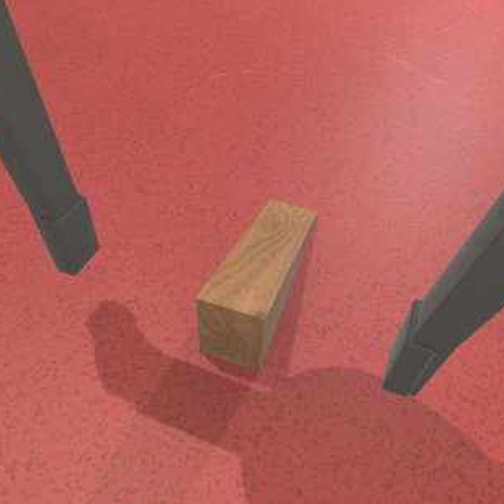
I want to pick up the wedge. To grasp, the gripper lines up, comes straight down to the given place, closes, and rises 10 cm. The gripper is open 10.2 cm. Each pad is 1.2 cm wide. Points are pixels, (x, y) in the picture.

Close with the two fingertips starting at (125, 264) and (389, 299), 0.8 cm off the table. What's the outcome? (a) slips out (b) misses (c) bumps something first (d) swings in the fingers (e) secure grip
e
